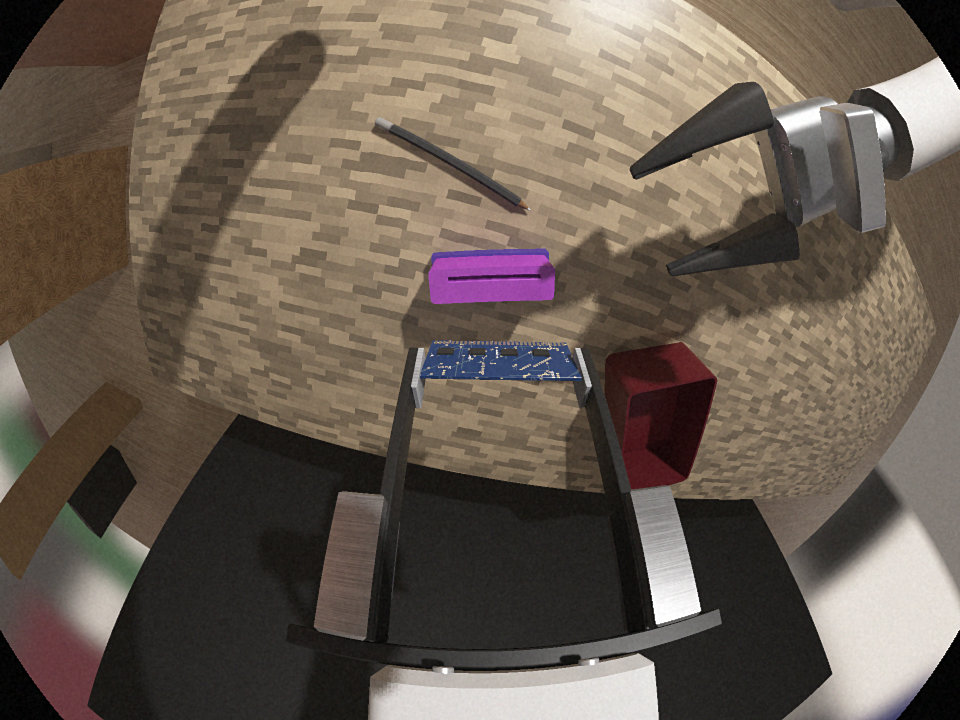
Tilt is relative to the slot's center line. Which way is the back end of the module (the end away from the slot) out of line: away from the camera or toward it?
Toward it

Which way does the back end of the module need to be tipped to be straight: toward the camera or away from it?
The back end needs to be tipped away from the camera.

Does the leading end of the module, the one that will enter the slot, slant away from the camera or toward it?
away

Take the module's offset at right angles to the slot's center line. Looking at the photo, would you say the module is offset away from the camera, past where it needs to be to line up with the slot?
Yes

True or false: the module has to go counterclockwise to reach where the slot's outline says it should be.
True.

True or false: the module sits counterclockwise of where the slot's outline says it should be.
False.

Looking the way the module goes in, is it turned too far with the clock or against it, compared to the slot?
With it

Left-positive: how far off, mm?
1.6 mm

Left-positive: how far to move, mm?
-1.6 mm

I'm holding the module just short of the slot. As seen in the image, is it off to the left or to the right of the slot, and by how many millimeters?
To the left, 1.6 mm
